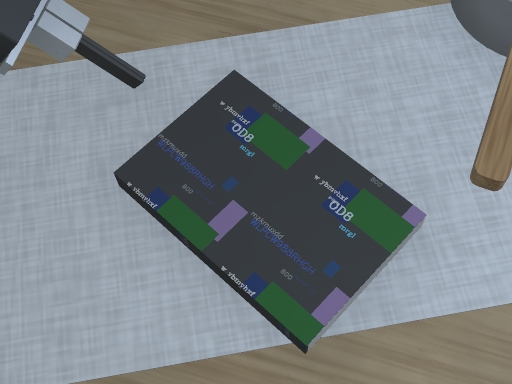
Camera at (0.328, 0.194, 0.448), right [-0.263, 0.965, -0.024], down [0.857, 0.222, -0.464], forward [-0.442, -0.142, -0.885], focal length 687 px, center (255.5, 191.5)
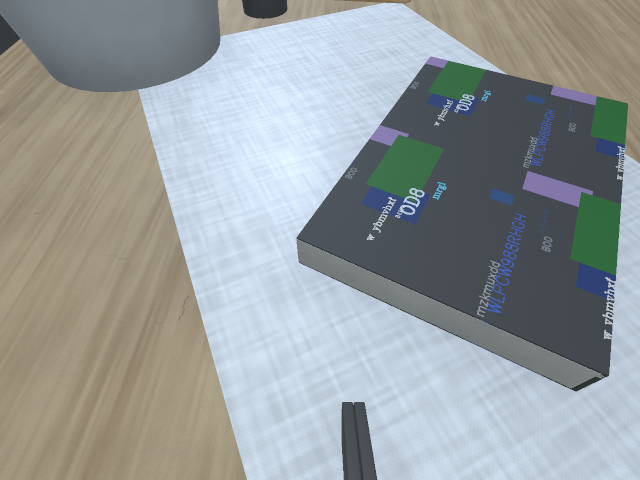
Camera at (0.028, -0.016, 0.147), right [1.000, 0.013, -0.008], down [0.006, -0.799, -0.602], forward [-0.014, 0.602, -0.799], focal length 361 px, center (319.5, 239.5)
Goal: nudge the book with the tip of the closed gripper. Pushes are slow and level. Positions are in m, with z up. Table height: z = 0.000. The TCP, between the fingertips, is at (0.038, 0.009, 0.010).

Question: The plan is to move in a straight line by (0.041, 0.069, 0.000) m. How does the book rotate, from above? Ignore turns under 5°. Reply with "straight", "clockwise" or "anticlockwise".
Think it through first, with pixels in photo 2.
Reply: The push goes from (352, 419) to (435, 256).
In photo 2, it goes mostly up.
The center of mass is at (481, 174).
The push's line passes through the center of mass.
Pushing up, through the center of mass, slides it with almost no turn.
Answer: straight
